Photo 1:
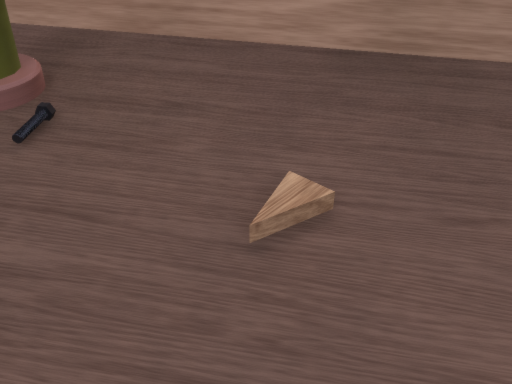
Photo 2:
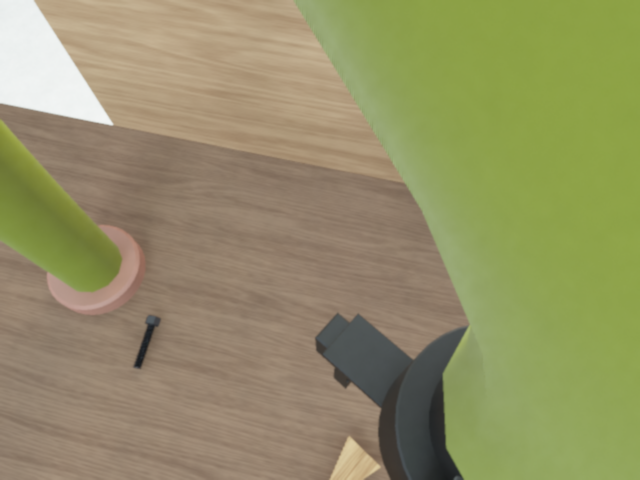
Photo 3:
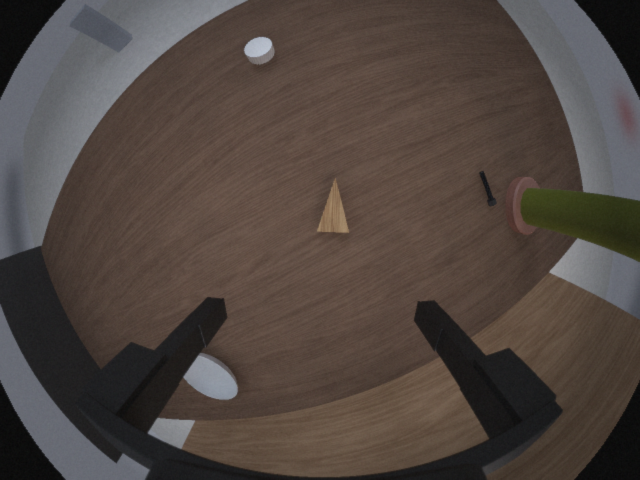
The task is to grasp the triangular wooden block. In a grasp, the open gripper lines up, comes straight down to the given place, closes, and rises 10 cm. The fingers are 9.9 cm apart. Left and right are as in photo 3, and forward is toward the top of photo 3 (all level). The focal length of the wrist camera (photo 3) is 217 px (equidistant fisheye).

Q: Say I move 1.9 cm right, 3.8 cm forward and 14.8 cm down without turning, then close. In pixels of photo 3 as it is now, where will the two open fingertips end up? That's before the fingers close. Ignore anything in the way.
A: (294, 211) and (382, 213)

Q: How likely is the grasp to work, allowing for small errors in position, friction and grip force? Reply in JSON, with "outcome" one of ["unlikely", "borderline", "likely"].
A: {"outcome": "likely"}

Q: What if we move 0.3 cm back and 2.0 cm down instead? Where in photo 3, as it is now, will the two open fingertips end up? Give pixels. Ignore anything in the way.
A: (239, 296) and (402, 299)

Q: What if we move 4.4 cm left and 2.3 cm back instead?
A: (173, 331) and (331, 349)
